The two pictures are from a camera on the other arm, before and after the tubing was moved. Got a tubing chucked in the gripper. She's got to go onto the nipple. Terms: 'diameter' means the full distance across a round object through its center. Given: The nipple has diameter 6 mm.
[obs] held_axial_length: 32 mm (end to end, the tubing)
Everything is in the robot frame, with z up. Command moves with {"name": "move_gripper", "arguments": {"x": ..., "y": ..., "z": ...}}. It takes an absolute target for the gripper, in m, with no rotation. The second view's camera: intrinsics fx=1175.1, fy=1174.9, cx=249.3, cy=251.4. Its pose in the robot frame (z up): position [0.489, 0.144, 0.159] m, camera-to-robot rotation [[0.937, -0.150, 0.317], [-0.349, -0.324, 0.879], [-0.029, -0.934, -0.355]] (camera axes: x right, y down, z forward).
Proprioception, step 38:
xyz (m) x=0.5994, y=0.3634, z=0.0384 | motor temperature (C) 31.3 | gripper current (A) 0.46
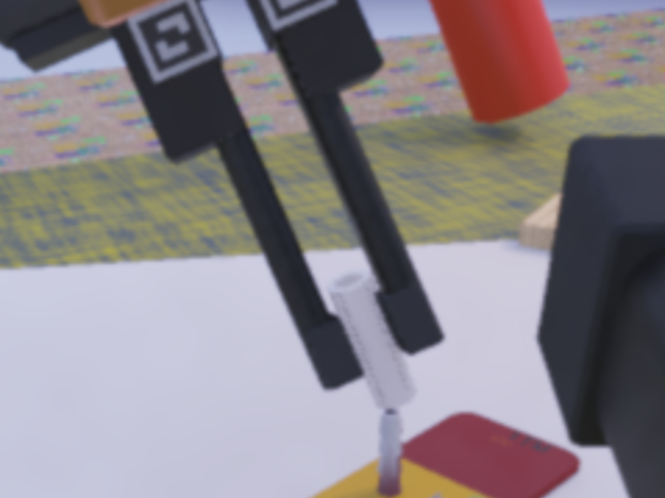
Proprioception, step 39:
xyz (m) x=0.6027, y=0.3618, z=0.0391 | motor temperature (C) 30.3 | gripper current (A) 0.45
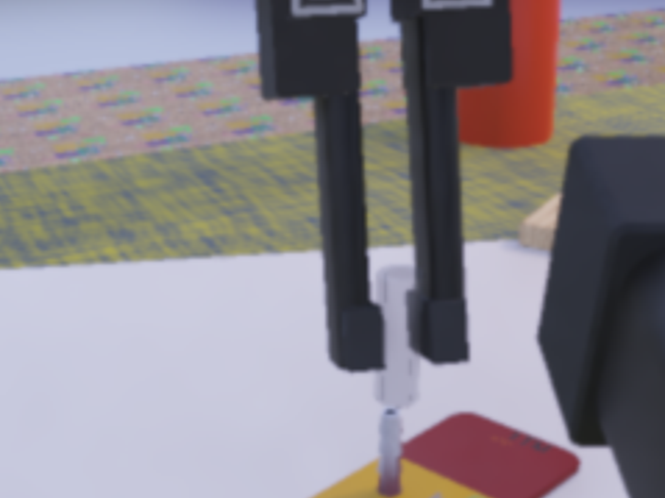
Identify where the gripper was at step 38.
x=0.5994, y=0.3634, z=0.0384
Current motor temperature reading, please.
30.3 C
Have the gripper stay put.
{"name": "move_gripper", "arguments": {"x": 0.6027, "y": 0.3618, "z": 0.0391}}
